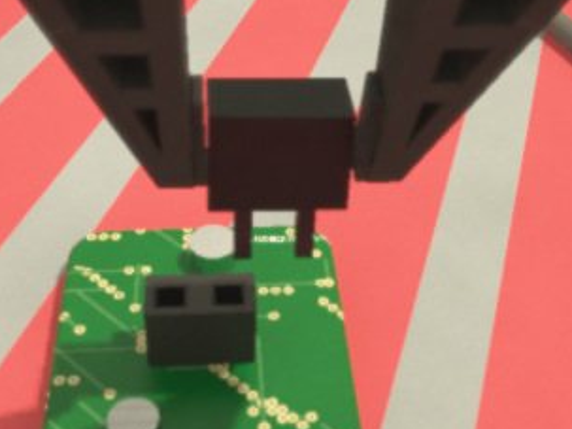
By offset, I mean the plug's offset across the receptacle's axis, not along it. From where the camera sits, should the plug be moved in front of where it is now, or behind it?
behind
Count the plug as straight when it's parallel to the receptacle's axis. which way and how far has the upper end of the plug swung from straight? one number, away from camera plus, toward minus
+5.2°
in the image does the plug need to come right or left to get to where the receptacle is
left
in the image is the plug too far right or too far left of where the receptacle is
too far right
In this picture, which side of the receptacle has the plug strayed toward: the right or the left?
It has strayed toward the right.
